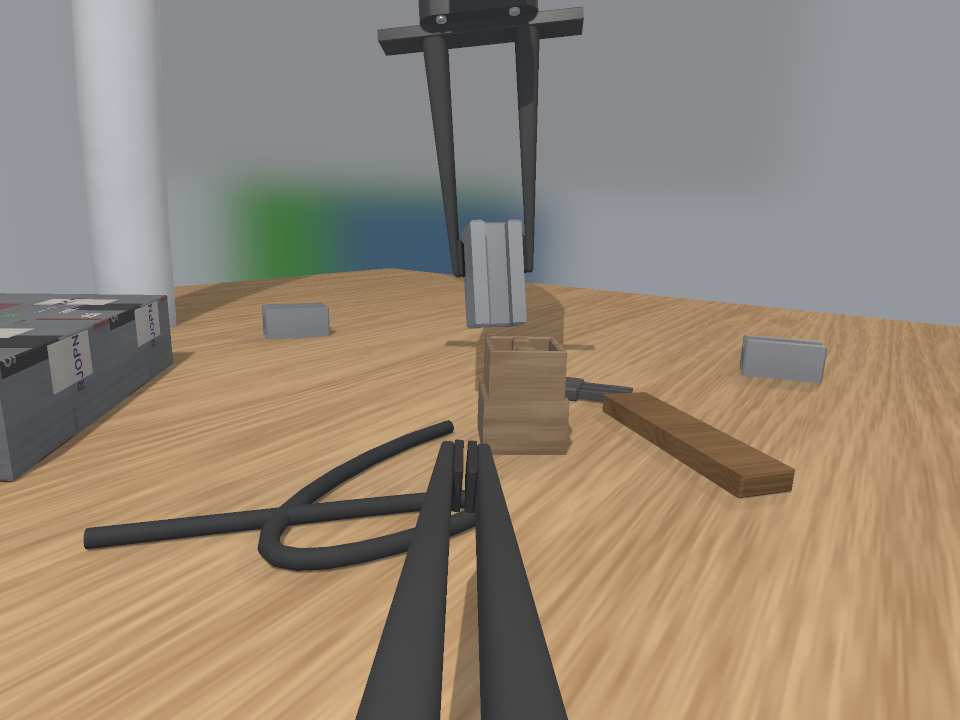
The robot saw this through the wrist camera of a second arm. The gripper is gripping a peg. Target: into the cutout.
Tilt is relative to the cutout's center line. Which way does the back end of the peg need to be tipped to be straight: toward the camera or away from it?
The back end needs to be tipped toward the camera.
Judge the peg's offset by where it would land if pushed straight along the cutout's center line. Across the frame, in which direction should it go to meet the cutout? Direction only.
right
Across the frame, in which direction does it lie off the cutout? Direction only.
left
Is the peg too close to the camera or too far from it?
Too far
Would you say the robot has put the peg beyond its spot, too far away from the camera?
Yes
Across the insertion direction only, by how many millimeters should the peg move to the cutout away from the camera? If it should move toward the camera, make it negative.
-20.6 mm
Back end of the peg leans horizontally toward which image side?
Left
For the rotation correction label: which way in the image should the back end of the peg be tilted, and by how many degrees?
Right, 6°
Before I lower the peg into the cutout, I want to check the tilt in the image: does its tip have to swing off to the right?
No
